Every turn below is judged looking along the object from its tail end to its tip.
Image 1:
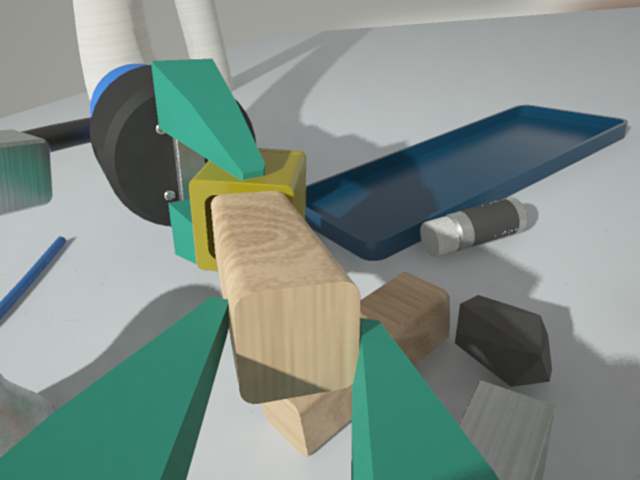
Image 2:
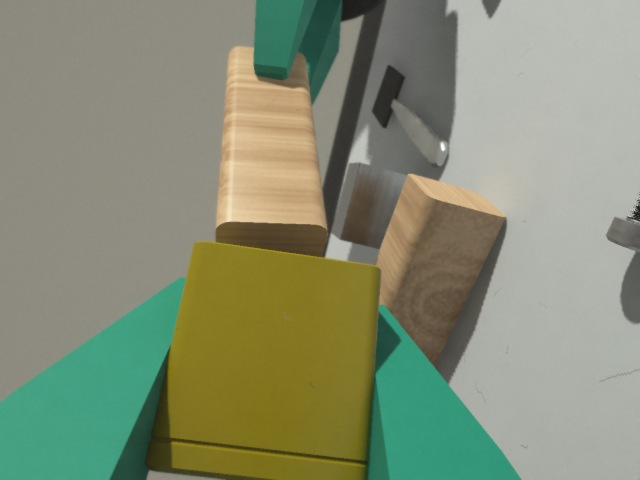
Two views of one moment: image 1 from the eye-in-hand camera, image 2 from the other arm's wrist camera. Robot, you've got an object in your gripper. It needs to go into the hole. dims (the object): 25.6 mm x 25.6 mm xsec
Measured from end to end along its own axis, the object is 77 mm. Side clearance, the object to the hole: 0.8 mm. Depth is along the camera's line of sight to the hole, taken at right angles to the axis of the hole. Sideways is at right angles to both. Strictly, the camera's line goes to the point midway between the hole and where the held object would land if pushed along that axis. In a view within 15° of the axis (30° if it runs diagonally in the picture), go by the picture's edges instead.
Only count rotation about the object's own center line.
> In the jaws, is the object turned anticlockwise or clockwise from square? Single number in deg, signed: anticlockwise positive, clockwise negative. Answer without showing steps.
+9
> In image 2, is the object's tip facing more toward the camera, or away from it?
Toward
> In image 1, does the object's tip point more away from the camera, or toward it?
Away
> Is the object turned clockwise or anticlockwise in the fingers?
Anticlockwise
